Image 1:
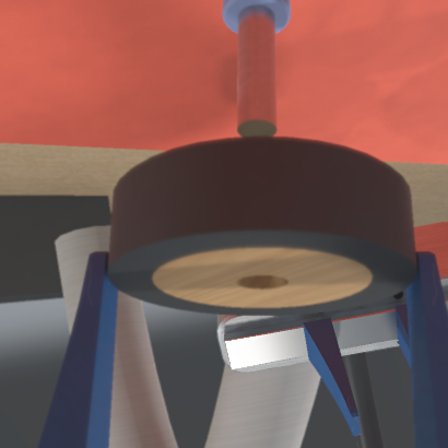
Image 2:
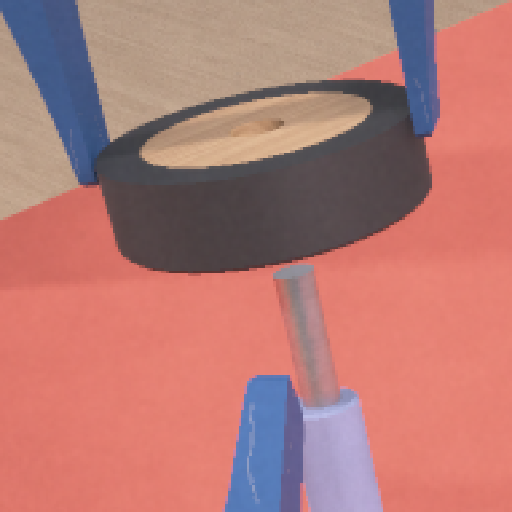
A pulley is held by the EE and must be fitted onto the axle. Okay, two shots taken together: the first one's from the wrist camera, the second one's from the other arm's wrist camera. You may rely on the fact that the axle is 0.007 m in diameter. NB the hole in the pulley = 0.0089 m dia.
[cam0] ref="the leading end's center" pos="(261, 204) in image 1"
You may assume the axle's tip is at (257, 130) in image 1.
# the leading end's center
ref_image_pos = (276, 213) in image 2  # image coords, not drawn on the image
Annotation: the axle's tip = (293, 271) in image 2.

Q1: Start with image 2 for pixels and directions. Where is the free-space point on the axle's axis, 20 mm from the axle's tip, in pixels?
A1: (267, 156)

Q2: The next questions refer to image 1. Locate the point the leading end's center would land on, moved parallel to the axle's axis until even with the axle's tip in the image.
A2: (261, 145)

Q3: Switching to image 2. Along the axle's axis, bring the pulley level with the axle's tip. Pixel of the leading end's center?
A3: (291, 281)

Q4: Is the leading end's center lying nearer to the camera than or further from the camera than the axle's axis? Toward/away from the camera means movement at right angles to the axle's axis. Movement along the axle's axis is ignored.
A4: Nearer

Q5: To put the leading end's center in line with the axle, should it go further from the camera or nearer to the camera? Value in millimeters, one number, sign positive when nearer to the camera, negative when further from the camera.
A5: -5.3

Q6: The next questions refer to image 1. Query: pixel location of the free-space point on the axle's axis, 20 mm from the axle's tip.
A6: (257, 235)

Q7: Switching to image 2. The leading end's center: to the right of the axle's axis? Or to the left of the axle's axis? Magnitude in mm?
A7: Left, 0.6 mm

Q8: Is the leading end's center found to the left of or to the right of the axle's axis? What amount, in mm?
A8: Left, 0.6 mm

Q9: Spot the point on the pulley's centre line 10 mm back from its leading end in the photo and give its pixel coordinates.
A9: (262, 154)

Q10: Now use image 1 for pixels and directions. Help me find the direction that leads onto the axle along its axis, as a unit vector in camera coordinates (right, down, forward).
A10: [-0.01, -0.94, 0.33]

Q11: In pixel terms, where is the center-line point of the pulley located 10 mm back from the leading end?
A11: (262, 257)

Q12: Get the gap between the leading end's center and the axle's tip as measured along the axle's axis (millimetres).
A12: 11.8 mm

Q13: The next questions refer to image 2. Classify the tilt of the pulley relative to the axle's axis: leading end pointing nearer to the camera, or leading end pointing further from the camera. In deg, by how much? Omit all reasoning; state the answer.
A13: Further, 2.1 degrees

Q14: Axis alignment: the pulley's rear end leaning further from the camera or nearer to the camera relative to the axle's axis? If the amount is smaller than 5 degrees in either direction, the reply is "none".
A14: none

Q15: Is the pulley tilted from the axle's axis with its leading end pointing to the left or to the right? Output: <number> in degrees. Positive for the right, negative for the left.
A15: 0.6

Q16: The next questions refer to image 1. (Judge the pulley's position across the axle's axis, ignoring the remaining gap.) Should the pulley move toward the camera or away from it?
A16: toward

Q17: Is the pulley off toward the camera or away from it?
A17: away

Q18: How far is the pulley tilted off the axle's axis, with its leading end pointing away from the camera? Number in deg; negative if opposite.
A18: -2.1

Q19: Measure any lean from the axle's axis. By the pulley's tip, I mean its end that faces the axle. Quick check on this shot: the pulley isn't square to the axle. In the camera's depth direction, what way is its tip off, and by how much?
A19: Toward the camera, 2.1°
